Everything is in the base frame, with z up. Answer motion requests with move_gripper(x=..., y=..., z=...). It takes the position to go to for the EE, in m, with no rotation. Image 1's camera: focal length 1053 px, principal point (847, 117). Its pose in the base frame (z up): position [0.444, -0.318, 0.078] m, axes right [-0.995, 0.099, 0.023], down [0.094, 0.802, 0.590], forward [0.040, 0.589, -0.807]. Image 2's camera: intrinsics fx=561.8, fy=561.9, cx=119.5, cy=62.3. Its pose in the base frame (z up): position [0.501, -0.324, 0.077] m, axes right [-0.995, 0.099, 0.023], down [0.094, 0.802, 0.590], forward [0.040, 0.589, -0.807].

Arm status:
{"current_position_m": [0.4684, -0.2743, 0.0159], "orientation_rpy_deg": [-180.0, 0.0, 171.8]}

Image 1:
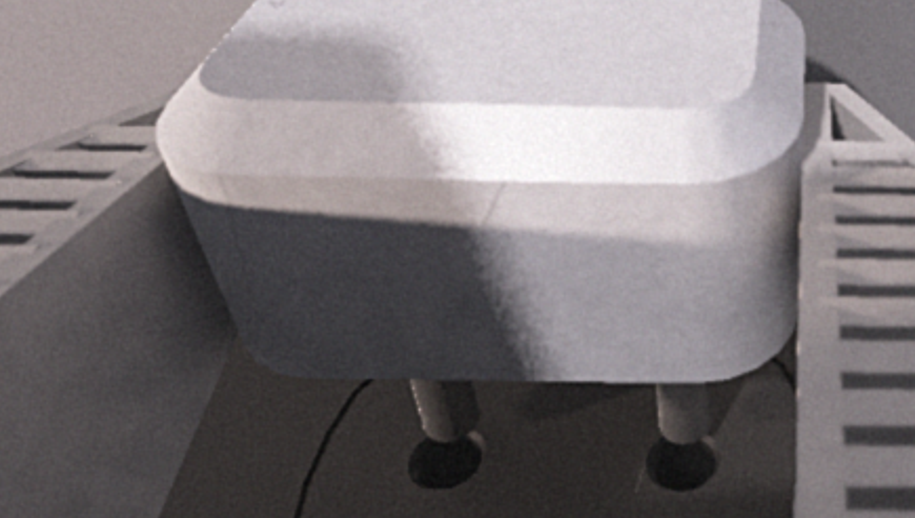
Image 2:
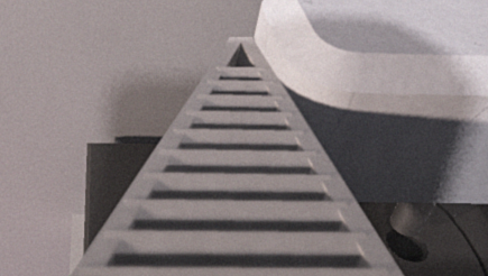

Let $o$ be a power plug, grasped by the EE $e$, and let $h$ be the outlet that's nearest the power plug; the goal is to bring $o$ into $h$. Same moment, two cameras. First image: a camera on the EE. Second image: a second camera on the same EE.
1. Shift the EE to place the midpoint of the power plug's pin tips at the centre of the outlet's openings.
move_gripper(x=0.4687, y=-0.2730, z=0.0183)
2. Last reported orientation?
[-180.0, 0.0, 171.8]
